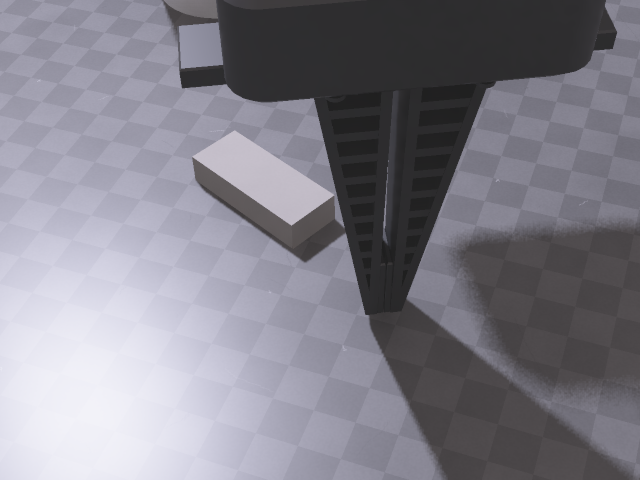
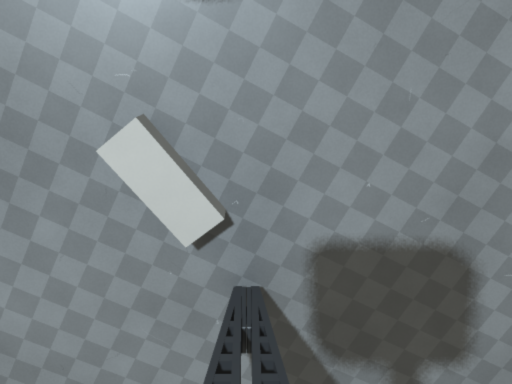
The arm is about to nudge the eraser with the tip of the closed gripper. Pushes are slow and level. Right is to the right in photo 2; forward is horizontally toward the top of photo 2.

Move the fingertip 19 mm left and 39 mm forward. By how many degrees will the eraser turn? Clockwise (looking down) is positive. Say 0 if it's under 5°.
0
